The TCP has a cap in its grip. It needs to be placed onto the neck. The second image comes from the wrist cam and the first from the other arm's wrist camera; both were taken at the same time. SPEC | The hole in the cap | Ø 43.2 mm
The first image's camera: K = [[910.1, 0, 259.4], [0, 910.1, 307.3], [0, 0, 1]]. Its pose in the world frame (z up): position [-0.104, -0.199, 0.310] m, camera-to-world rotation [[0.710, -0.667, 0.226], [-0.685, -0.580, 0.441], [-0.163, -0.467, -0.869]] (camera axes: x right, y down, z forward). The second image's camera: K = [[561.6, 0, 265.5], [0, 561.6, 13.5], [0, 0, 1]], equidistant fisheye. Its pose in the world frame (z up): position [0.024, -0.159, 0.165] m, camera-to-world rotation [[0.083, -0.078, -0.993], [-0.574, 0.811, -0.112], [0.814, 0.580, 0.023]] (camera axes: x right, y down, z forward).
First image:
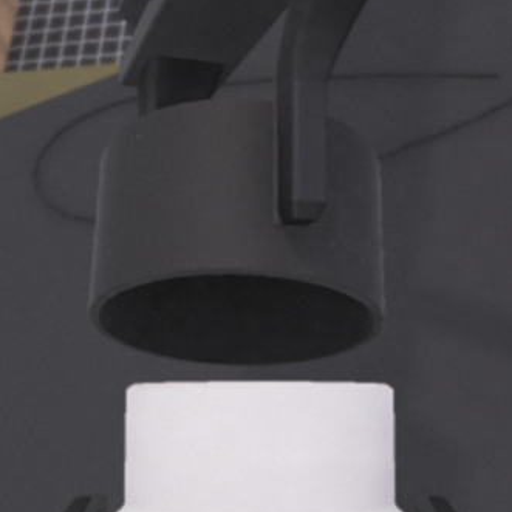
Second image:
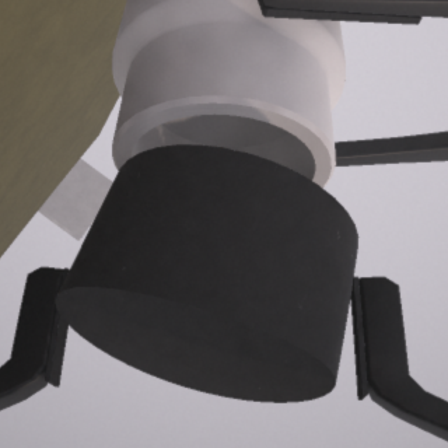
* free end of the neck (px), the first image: (259, 385)
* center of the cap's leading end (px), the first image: (236, 325)
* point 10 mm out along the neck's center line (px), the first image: (259, 323)
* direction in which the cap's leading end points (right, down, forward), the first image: [-0.02, 0.94, -0.34]
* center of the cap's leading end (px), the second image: (232, 226)
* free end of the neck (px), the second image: (222, 170)
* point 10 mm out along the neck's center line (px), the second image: (220, 217)
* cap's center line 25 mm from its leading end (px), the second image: (193, 348)
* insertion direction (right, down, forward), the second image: [0.00, -0.67, 0.75]
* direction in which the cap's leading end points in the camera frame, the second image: [0.22, -0.58, 0.78]
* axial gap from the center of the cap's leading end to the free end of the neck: 9.4 mm
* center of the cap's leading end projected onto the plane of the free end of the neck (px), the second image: (234, 183)
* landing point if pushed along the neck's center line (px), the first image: (236, 385)
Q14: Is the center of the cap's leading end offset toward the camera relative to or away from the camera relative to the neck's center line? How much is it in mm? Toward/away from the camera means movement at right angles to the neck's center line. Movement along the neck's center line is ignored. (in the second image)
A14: away, 4.3 mm
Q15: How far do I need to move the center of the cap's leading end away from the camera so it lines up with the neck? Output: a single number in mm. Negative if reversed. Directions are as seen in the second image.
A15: -4.3
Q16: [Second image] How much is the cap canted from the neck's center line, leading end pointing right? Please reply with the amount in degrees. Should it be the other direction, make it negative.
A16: 13.0
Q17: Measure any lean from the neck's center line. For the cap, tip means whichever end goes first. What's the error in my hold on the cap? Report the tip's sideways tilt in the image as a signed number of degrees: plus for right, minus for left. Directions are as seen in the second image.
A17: 13.0°
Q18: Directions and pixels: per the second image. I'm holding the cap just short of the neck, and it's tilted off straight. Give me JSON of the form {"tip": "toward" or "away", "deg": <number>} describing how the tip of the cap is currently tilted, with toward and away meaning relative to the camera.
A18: {"tip": "away", "deg": 4.3}
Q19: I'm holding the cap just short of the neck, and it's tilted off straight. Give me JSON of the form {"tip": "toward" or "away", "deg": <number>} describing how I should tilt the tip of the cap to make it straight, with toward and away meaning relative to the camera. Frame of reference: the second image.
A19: {"tip": "toward", "deg": 4.3}
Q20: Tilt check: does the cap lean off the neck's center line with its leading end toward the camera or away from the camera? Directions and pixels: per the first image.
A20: toward
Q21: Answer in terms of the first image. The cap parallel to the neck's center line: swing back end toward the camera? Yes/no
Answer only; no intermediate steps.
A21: yes
